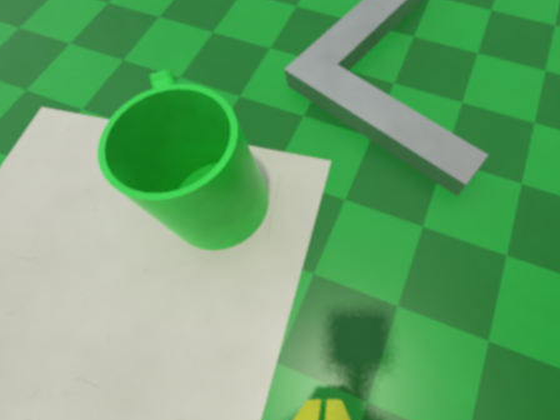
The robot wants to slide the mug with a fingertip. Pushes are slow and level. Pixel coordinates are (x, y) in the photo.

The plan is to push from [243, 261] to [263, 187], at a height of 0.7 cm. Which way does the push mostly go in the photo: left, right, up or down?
up

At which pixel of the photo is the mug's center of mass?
[199, 172]

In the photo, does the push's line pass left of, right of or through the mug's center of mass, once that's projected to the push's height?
Right of it

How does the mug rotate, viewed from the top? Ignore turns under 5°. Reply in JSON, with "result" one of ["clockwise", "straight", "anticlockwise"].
{"result": "anticlockwise"}
